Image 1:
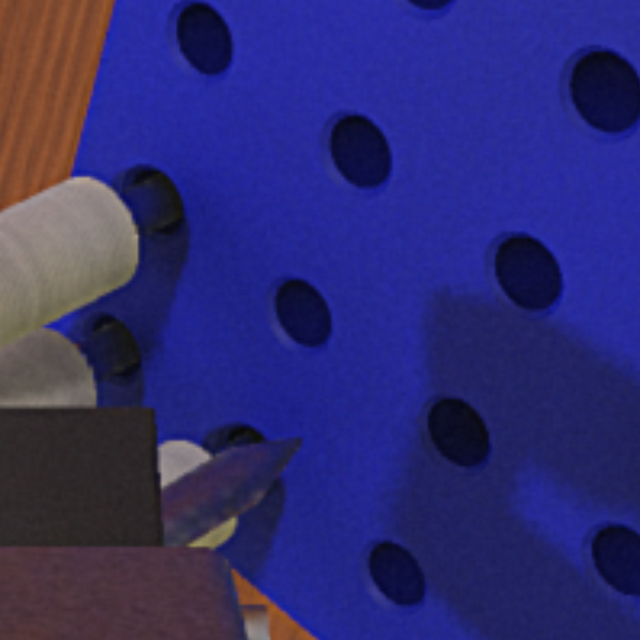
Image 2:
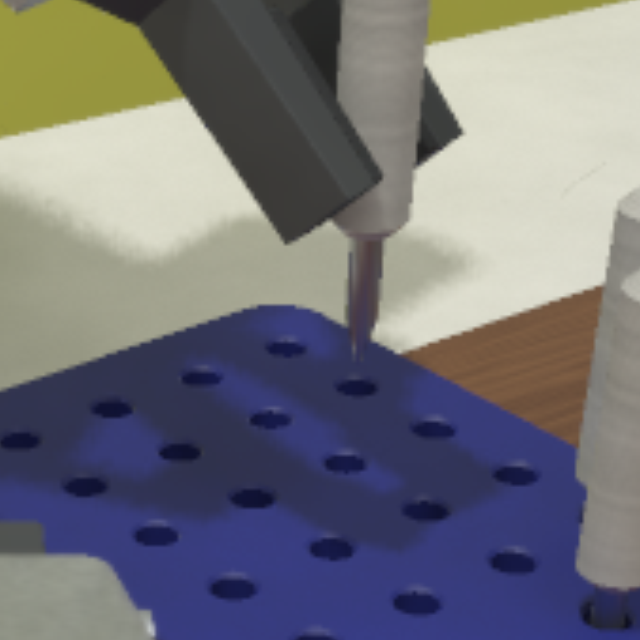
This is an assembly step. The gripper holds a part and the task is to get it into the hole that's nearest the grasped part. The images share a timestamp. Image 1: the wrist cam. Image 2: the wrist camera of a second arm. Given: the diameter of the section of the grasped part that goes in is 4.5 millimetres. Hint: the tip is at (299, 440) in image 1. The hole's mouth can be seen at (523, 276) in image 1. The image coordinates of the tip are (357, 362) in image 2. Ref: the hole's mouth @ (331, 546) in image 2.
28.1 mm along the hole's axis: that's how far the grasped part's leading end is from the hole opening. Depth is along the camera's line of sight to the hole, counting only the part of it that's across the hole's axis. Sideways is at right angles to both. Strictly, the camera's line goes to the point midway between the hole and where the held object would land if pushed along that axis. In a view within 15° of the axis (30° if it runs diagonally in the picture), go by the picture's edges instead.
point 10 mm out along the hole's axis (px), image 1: (449, 321)
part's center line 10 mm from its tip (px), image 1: (211, 494)
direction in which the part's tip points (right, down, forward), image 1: [0.69, -0.40, 0.61]
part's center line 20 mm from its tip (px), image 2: (368, 223)
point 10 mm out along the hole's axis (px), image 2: (336, 485)
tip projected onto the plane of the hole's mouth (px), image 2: (343, 538)
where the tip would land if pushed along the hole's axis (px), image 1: (518, 305)
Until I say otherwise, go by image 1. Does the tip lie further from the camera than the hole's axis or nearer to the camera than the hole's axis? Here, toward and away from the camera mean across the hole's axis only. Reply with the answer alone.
further
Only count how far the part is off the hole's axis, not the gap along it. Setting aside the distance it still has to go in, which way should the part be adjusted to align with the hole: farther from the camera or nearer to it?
Nearer
